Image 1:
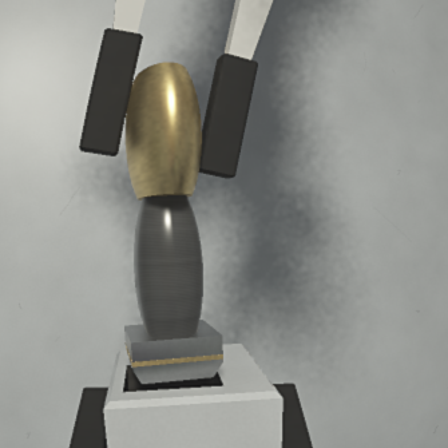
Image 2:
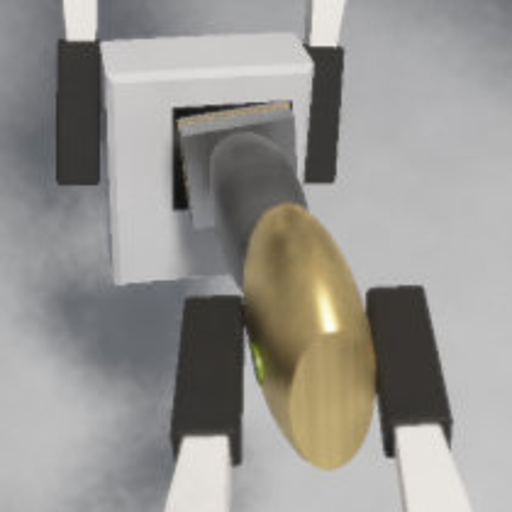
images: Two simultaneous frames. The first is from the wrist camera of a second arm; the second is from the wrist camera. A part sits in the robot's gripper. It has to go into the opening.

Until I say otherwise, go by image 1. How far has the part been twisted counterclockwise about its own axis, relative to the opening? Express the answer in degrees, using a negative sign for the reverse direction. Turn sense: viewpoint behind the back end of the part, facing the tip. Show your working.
Across its tip, its midline runs from (138,374) to (205,367)
Matched to the opening, that would run from (138,373) to (205,369)
So it's rolled about 7° counterclockwise
So: 7
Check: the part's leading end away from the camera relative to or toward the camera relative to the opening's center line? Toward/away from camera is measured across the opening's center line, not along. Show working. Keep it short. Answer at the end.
Image 1: tip at (172,371), opening at (171,374)
Image 2: tip at (232,147), opening at (230,156)
Let g be the gap along the axis, d the offset away from image 1's camera, and s the offset to the right in image 1
s ≈ 0.2 mm
In image 1 it looks 0.9 mm out along the axis: 0.96 g + 0.29 d = 0.9
In image 2 it looks -1.6 mm out along the axis: 0.54 g + 0.78 d - 0.31 s = -1.6
Solving: g = 1.9 mm, d = -3.3 mm
So: toward
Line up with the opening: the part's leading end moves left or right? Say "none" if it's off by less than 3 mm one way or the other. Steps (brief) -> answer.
Tip at (172,371), opening at (171,374)
Gap along the axis ≈ 1.9 mm
Pushed straight in, it lands at (172,378)
Its miss has a component of 1.0 px right
Scale that way ≈ 3.94 px/mm
Offset = 1.0 / 3.94 = 0.3 mm
So: none
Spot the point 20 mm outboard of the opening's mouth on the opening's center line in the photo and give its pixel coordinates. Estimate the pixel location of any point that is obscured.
(167,297)
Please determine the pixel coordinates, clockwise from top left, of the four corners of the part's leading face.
(135,365), (198,359), (213,377), (142,384)
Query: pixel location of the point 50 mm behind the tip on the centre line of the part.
(163,166)
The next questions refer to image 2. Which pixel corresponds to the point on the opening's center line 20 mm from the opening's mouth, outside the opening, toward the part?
(251,211)
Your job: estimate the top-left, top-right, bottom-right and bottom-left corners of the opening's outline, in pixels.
(171,107), (292,100), (284,202), (171,211)
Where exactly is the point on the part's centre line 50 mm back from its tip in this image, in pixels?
(294,307)
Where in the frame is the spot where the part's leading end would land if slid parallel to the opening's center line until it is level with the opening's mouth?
(230,142)
